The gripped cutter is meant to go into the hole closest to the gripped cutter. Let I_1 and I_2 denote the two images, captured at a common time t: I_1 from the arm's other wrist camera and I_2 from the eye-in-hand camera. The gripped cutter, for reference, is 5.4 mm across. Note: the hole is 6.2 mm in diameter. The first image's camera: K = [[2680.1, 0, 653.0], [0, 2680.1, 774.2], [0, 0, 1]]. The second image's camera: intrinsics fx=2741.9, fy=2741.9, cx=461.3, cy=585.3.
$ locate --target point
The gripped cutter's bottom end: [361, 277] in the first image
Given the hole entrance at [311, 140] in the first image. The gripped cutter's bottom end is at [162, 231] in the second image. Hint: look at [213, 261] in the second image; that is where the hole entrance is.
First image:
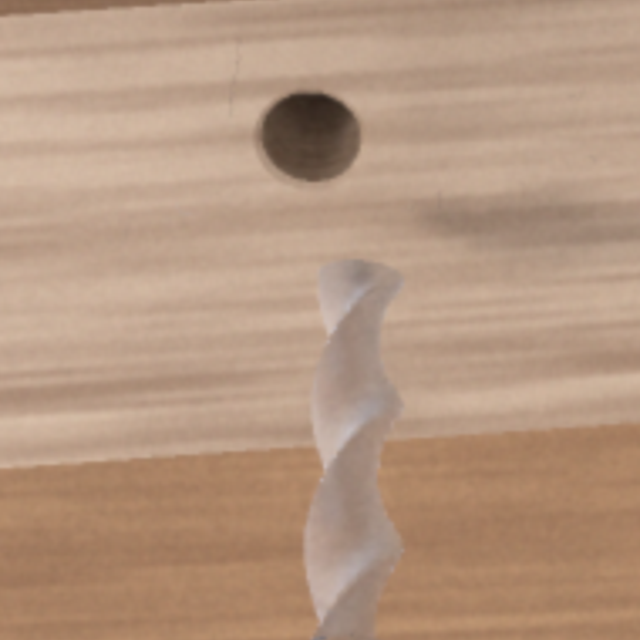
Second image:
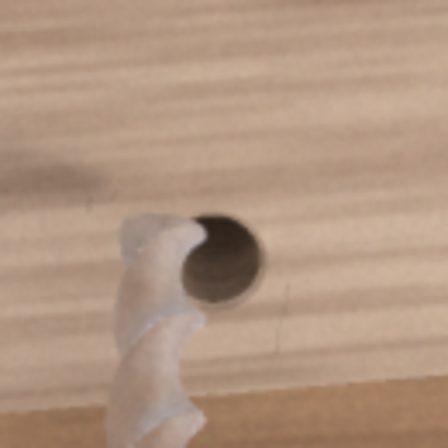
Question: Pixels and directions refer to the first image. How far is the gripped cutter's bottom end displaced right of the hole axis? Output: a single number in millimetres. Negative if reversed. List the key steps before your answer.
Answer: Leading end at [361, 277], hole at [311, 140]
Gap along the axis ≈ 7.6 mm
Pushed straight in, it lands at [363, 213]
Its miss has a component of 54.7 px right
Scale that way ≈ 16.1 px/mm
Offset = 54.7 / 16.1 = 3.4 mm
So: 3.4

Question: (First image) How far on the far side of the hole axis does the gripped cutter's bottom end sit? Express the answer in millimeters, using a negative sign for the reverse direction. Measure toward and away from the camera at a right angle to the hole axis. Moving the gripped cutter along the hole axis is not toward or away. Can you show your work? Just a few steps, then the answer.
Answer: The first image: leading end at [361, 277], hole at [311, 140]
The second image: leading end at [162, 231], hole at [213, 261]
Let g be the gap along the axis, d the offset away from the first image's camera, and s the offset to the right in the first image
s ≈ 3.4 mm
In the first image it looks 7.9 mm out along the axis: 0.48 g + 0.87 d - 0.02 s = 7.9
In the second image it looks -1.8 mm out along the axis: 0.38 g - 0.93 d - 0.06 s = -1.8
Solving: g = 7.7 mm, d = 4.9 mm
So: 4.9

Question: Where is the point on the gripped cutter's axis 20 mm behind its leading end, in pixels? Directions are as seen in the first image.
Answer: [356, 468]

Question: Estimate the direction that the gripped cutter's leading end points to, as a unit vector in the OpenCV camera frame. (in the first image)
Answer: [-0.07, -0.67, 0.74]

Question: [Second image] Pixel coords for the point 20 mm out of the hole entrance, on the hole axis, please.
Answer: [214, 389]

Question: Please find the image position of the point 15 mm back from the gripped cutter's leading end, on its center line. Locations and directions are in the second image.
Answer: [159, 327]

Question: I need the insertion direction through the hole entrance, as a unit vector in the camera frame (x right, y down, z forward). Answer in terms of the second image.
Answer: [-0.08, -0.48, 0.87]

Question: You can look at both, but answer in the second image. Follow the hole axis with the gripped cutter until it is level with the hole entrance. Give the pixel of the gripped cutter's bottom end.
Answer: [164, 188]

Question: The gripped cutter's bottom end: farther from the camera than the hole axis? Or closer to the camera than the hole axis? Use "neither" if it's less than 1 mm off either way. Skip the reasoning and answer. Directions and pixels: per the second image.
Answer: closer

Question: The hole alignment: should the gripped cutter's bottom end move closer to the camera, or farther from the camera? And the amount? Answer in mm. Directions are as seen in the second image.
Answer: 5.0 mm farther
